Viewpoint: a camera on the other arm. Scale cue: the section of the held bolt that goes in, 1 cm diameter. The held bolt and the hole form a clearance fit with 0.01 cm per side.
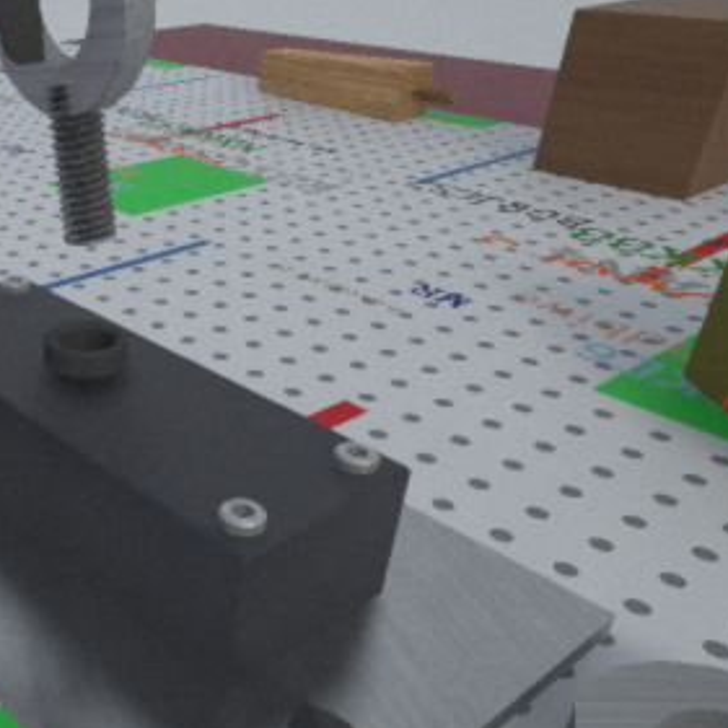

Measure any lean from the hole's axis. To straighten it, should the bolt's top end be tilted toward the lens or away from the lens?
Toward the lens, 4 degrees.
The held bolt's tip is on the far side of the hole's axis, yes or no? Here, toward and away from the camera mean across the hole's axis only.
yes
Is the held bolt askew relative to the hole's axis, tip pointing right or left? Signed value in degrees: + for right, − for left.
8
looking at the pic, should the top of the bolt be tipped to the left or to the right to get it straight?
right
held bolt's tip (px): [90, 238]
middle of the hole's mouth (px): [86, 336]
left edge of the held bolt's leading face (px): [64, 242]
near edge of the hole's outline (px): [85, 348]
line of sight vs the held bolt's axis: 75°
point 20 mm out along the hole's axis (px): [88, 225]
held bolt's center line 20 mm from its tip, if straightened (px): [93, 124]
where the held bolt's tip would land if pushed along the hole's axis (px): [89, 306]
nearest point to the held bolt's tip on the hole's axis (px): [87, 265]
